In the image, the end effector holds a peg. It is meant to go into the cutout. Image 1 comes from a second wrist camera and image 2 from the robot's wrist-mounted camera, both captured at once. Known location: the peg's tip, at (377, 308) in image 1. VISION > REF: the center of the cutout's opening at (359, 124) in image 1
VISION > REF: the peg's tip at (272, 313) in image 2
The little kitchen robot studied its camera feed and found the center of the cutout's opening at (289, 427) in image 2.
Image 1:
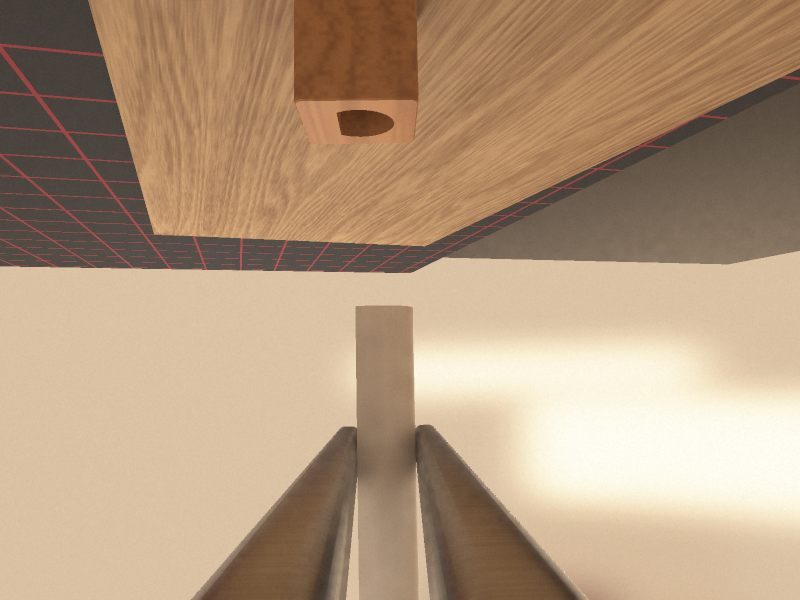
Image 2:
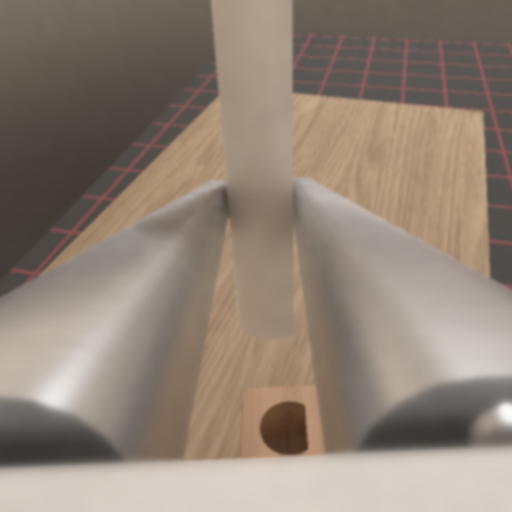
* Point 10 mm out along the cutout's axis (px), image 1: (359, 158)
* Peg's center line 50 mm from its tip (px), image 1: (380, 493)
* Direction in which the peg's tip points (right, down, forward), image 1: [-0.02, -1.00, 0.09]
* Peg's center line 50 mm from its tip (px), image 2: (267, 156)
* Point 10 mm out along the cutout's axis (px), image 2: (289, 408)
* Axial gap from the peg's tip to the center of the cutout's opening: 52.8 mm
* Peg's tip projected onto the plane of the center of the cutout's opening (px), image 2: (276, 428)
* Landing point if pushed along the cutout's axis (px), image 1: (374, 123)
